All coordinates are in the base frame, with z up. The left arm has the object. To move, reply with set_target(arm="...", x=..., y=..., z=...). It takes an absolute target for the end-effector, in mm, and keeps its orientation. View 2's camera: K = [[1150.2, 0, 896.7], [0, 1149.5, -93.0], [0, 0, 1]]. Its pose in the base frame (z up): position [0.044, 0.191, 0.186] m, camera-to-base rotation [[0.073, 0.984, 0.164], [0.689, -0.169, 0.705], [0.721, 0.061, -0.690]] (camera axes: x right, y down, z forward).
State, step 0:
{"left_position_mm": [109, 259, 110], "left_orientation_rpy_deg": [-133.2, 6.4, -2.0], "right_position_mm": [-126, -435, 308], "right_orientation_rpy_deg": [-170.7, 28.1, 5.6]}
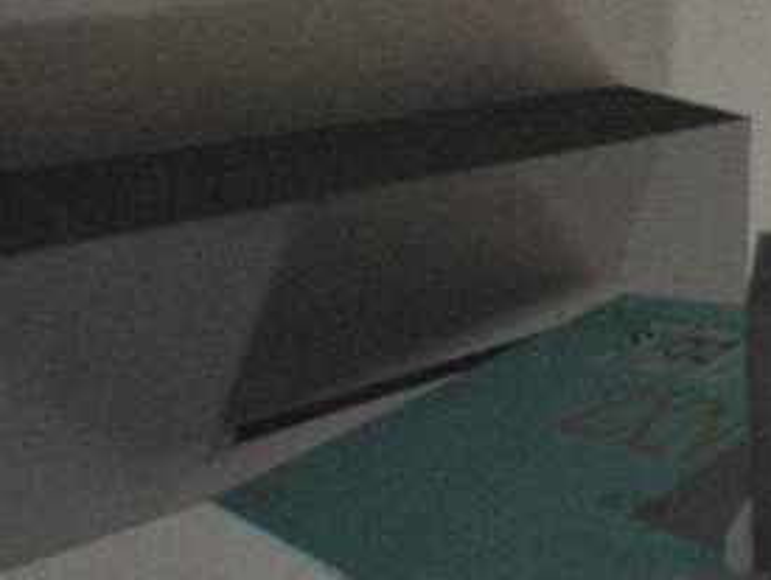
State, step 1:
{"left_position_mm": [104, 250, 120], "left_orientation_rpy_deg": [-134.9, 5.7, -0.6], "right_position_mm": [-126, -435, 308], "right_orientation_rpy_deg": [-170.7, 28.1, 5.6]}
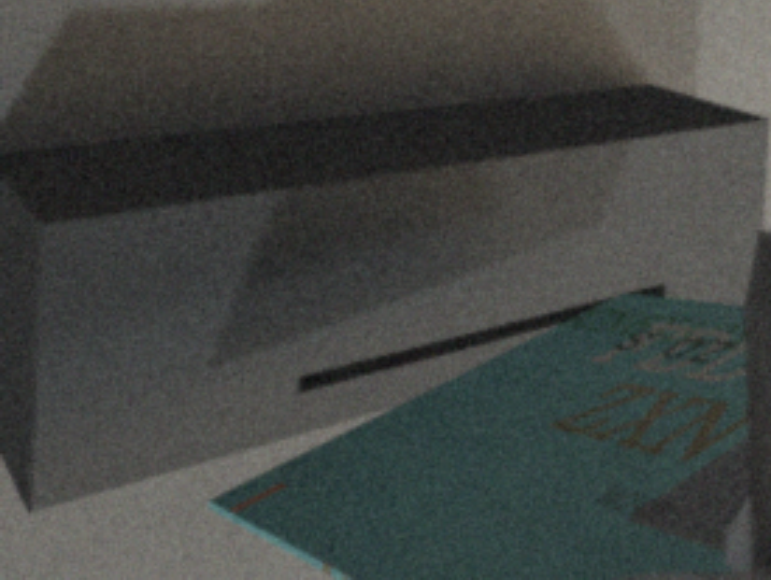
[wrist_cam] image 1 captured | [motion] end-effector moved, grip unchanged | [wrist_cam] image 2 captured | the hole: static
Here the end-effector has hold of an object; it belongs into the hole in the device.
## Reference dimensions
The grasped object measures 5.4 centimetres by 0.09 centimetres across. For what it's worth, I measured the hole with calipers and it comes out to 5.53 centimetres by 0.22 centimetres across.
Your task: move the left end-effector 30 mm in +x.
set_target(arm="left", x=134, y=250, z=120)
